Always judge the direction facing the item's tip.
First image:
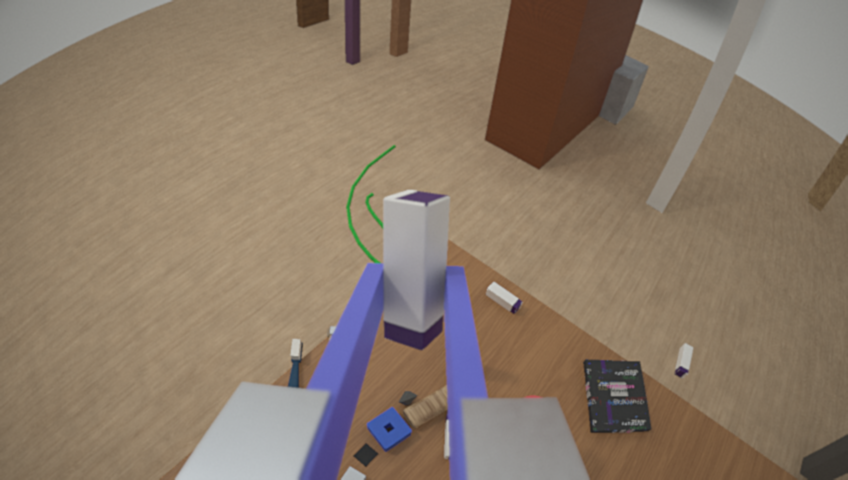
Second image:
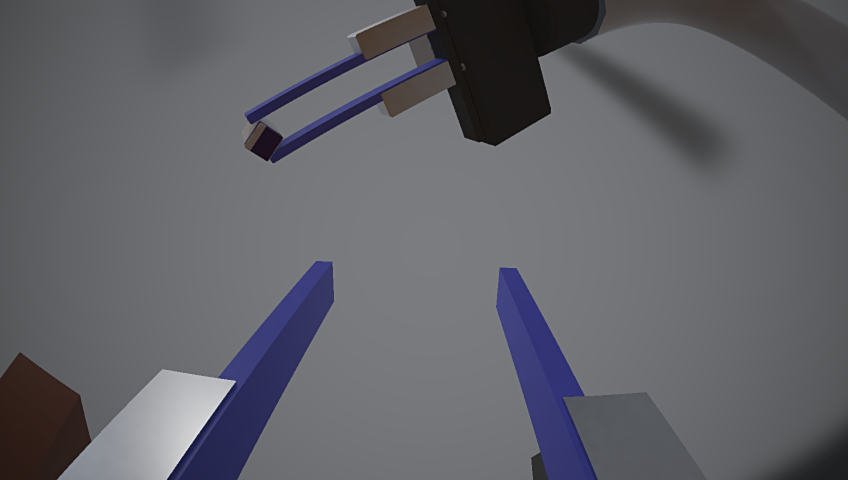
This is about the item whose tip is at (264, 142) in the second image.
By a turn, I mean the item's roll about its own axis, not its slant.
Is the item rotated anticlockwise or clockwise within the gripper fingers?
anticlockwise
